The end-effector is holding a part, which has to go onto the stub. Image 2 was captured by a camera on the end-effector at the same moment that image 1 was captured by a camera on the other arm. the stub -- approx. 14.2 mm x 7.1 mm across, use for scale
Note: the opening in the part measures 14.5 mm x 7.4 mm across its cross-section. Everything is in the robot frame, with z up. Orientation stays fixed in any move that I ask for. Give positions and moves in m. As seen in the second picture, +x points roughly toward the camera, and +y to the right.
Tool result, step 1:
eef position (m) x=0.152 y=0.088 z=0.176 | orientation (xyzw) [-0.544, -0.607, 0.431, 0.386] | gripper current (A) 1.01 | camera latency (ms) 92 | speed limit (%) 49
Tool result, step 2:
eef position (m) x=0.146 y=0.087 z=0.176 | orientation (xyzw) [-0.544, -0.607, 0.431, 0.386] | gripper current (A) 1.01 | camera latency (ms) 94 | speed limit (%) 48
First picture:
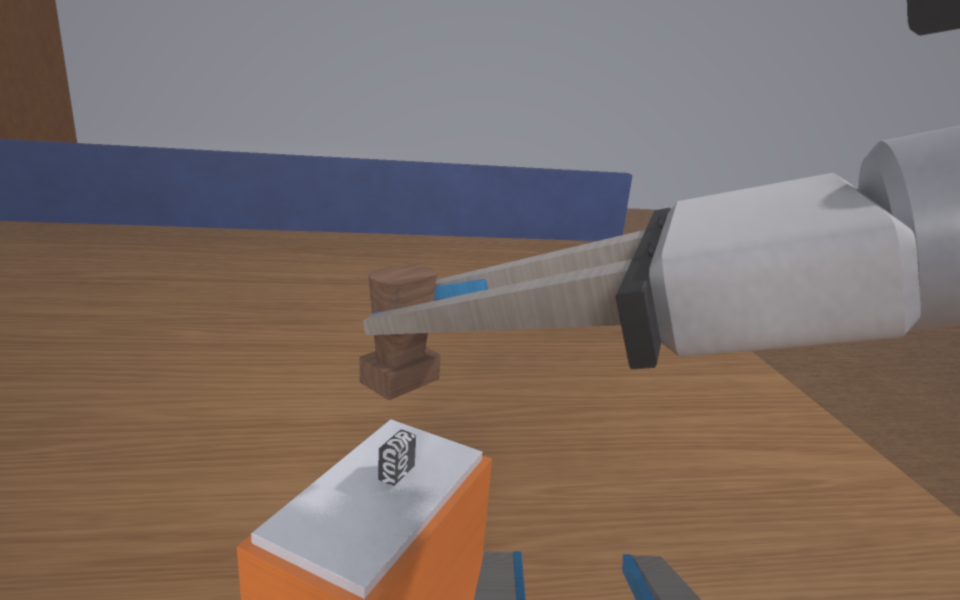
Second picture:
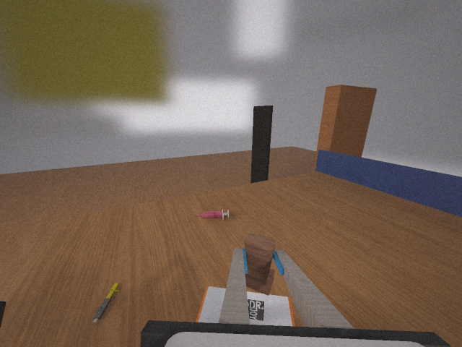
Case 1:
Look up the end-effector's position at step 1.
x=0.152 y=0.088 z=0.176
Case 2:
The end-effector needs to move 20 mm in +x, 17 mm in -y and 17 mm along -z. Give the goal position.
x=0.166 y=0.070 z=0.159
